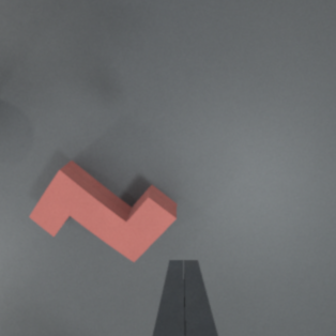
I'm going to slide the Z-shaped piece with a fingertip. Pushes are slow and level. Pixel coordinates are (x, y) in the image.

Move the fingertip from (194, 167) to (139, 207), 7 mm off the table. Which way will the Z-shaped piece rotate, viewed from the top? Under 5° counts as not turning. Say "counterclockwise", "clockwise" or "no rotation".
clockwise

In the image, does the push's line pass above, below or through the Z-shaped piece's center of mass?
Below it

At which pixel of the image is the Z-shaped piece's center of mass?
(101, 211)

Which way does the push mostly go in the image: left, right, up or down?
left
